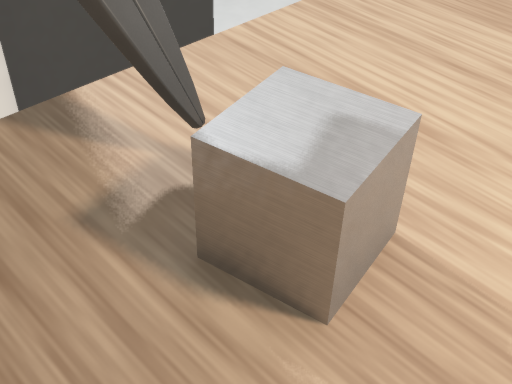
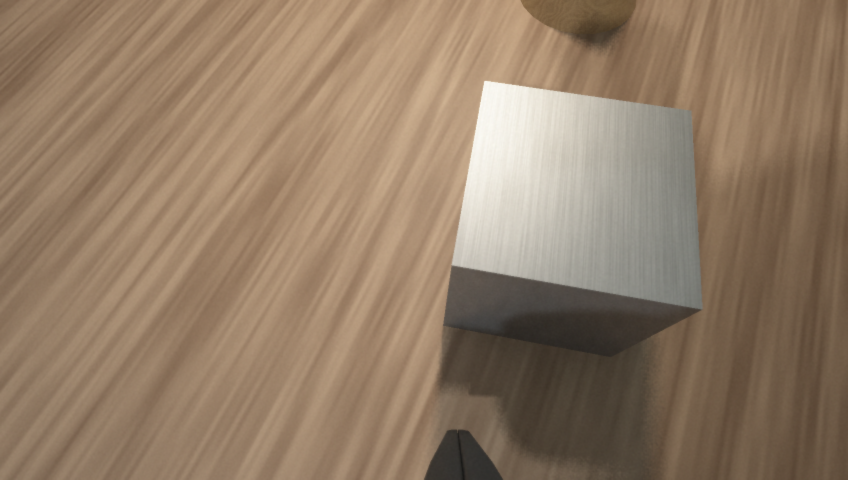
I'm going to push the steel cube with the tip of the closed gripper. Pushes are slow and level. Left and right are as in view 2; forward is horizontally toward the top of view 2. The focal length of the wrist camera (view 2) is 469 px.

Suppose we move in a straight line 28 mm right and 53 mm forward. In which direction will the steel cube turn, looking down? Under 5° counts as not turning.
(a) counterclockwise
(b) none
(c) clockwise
b

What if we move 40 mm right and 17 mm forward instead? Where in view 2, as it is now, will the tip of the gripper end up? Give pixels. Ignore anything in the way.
[580, 379]

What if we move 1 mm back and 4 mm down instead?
[456, 437]

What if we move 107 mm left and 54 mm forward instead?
[154, 271]

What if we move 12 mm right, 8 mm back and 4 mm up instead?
[499, 464]
